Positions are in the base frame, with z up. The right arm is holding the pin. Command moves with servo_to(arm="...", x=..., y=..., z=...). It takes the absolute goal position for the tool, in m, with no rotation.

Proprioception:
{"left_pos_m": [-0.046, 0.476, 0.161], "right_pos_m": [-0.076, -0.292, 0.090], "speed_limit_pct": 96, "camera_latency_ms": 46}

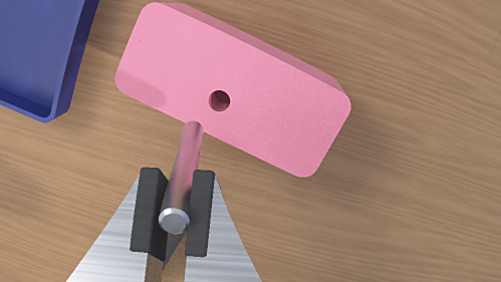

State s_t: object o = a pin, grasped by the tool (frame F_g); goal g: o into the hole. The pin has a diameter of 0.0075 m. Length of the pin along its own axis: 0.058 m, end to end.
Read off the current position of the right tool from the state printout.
[-0.076, -0.292, 0.090]
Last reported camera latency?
46 ms
